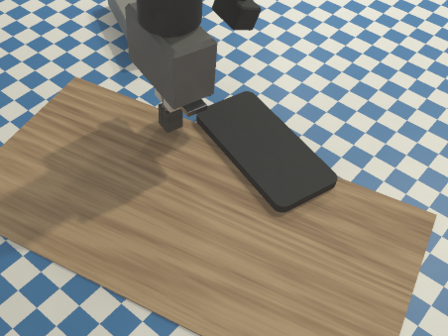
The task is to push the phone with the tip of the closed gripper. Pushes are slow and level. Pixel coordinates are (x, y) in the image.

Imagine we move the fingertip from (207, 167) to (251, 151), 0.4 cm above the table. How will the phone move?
It slides along with almost no turn.
